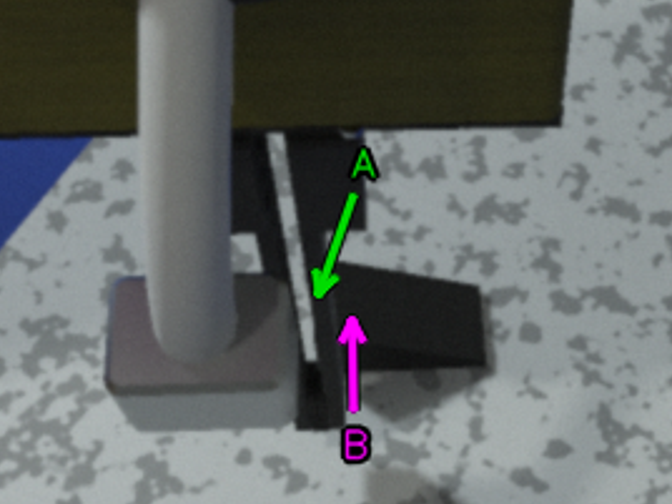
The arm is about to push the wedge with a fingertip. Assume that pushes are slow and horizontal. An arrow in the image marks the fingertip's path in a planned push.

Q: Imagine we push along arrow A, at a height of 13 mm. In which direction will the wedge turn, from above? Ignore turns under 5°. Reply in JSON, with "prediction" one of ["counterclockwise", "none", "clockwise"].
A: {"prediction": "counterclockwise"}
